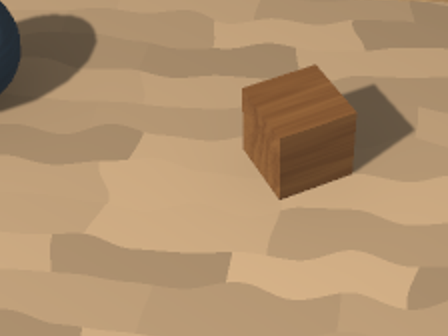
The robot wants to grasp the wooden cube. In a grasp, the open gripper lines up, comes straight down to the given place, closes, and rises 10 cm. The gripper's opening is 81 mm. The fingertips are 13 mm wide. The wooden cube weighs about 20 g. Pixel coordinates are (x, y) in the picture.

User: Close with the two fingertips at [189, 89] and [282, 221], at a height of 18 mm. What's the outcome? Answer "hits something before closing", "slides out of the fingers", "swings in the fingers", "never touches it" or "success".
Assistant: never touches it
